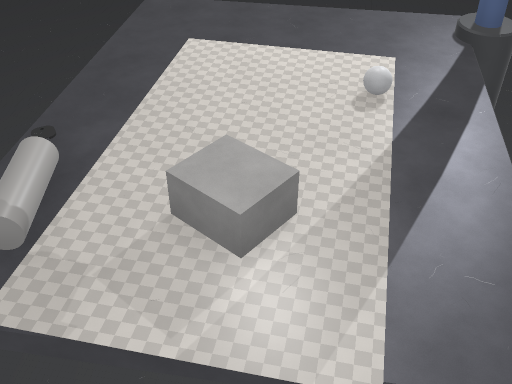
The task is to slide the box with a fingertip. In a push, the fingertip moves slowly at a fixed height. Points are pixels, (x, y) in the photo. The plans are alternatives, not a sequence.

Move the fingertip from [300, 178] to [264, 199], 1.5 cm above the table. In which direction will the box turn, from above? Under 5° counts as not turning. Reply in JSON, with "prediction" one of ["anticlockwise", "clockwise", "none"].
{"prediction": "clockwise"}

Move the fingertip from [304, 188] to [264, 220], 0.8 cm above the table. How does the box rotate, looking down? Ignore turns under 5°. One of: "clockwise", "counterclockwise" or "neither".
clockwise
